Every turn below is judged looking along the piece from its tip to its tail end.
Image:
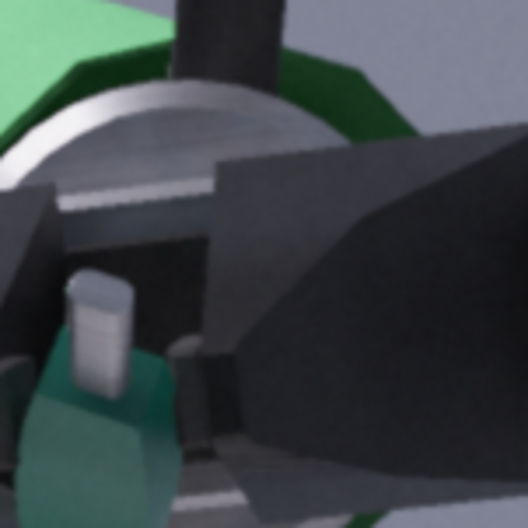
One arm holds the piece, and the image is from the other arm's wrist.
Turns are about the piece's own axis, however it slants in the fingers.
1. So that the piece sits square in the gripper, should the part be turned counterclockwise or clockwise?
counterclockwise
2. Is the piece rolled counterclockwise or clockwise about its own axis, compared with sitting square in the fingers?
clockwise
